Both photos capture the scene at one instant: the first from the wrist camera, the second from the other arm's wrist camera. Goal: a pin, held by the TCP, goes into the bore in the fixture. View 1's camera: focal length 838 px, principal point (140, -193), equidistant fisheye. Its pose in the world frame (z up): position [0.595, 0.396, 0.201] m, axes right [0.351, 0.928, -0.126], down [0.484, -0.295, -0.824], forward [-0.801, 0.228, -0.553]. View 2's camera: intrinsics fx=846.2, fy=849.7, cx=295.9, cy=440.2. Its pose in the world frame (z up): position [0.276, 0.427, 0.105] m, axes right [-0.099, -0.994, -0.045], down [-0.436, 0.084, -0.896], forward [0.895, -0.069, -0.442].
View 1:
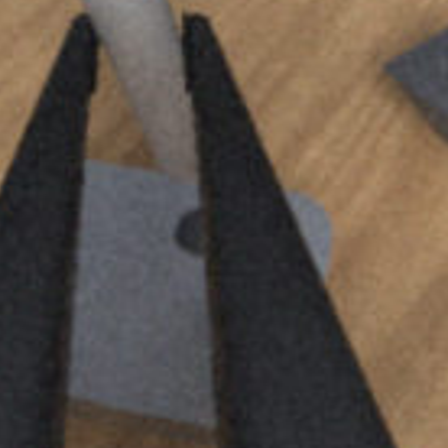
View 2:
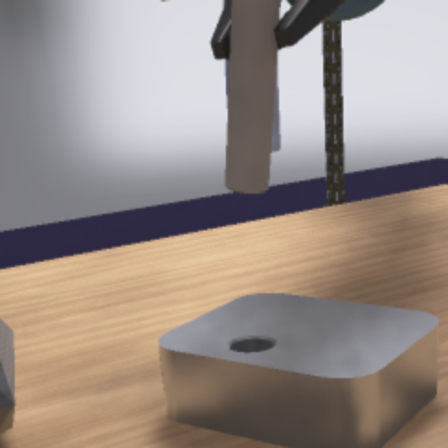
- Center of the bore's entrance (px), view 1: (203, 229)
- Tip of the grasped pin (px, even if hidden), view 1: (190, 157)
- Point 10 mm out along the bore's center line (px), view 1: (200, 209)
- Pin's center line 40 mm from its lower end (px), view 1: (135, 23)
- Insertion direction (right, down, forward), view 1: [0.13, 0.82, 0.55]
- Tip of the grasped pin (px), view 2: (246, 189)
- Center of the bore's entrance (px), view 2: (251, 343)
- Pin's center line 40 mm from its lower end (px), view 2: (255, 24)
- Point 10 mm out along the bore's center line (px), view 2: (249, 310)
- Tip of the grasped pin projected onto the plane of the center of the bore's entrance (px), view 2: (256, 337)
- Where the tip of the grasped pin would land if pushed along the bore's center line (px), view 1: (205, 251)
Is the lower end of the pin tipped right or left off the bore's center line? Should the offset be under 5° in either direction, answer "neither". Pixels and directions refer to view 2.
Left
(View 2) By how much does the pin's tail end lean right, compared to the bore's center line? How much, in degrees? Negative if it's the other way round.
7
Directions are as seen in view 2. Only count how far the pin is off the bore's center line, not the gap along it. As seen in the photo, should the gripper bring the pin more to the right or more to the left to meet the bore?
It should bring it more to the left.
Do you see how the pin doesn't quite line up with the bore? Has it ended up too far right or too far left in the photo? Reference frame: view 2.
It's ended up too far right.
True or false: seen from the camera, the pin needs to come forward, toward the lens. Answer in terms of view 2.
True
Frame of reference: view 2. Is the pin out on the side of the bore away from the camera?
Yes
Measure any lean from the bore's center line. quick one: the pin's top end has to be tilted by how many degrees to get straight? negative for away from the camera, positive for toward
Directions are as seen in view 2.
-3°
